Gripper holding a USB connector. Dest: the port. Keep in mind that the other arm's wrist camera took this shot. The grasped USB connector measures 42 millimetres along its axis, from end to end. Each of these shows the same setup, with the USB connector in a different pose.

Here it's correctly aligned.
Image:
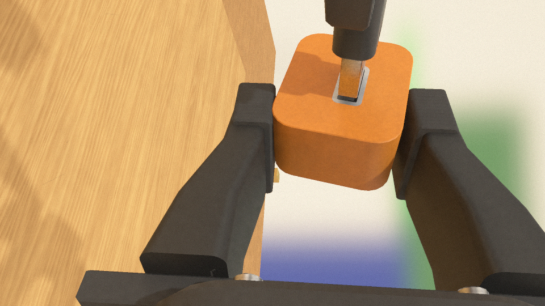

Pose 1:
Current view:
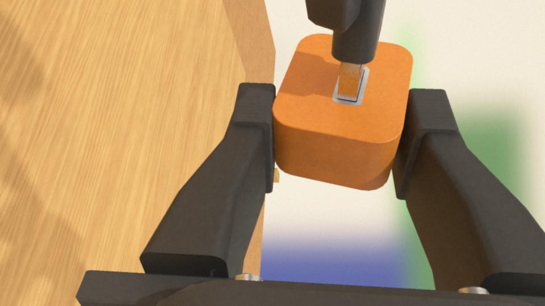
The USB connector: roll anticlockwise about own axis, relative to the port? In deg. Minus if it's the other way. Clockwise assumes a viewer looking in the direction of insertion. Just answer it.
0.0
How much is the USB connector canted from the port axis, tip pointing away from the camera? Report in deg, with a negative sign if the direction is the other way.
0.0
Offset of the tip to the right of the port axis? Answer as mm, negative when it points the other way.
0
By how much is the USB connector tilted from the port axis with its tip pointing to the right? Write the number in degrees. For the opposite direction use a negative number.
-0.1
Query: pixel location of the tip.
(350, 83)
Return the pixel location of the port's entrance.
(351, 83)
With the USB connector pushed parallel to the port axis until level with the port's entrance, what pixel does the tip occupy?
(350, 83)

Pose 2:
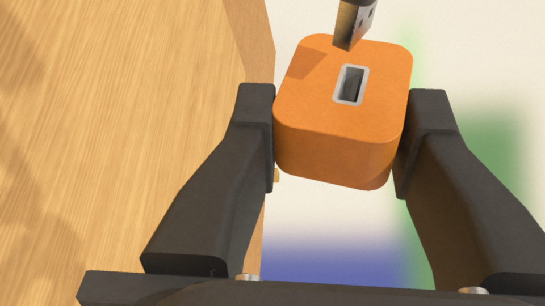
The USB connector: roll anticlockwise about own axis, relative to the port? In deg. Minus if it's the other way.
-15.6
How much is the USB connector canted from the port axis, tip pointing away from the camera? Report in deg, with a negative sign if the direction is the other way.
-2.5
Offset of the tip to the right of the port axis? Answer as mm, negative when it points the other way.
-1
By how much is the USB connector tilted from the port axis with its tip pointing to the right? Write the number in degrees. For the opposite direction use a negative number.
-5.2
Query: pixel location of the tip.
(351, 36)
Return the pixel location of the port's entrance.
(351, 83)
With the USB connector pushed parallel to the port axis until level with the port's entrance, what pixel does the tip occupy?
(347, 72)

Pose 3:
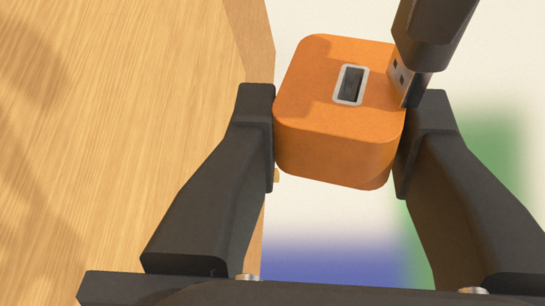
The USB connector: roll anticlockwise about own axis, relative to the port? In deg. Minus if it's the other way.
22.7
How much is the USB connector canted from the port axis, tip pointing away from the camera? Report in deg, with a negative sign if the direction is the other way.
0.3
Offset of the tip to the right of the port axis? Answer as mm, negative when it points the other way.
12
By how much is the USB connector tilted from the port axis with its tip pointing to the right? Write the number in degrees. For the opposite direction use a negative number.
-5.9
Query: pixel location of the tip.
(400, 89)
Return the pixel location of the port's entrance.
(351, 83)
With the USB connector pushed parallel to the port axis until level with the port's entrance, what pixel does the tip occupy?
(399, 94)

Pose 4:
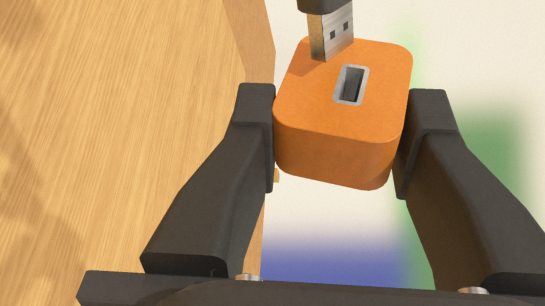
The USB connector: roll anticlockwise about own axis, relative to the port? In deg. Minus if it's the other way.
-23.7
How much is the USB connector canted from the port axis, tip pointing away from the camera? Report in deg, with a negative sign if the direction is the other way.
-12.3
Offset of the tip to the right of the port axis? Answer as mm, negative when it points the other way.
-5
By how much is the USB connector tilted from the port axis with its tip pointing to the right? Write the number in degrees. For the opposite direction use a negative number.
8.3
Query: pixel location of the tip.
(332, 51)
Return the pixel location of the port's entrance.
(351, 83)
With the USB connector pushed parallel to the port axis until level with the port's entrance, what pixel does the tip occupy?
(331, 66)

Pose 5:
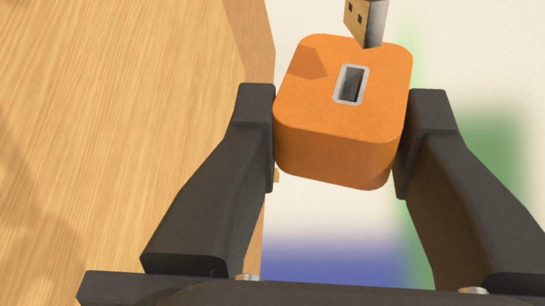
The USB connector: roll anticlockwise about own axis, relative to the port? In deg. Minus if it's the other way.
32.2
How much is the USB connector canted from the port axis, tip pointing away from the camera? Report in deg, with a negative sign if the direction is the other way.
-4.0
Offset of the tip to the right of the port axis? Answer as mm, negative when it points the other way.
1
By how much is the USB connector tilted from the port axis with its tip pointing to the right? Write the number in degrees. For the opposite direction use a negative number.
-0.1
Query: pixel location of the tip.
(361, 34)
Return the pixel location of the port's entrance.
(351, 83)
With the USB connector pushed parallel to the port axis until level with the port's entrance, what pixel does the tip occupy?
(356, 72)

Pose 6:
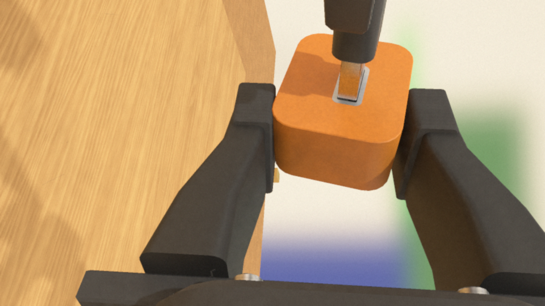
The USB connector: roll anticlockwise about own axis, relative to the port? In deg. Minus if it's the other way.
0.0
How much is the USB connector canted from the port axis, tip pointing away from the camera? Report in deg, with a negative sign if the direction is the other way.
0.0
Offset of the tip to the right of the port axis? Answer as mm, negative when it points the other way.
0
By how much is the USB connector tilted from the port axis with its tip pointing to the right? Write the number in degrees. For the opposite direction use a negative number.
0.0
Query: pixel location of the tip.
(351, 82)
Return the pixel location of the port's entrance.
(351, 83)
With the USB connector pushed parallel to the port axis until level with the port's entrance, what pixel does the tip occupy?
(351, 83)

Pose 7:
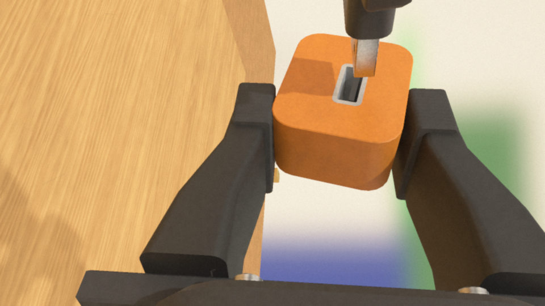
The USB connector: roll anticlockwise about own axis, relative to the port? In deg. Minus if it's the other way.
14.0
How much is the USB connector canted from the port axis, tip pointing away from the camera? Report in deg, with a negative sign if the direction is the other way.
5.0
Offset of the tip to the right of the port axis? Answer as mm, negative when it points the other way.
2
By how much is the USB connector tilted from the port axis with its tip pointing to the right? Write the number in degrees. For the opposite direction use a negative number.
2.0
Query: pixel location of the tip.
(362, 58)
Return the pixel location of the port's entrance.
(351, 83)
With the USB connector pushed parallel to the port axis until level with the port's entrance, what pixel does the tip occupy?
(358, 85)
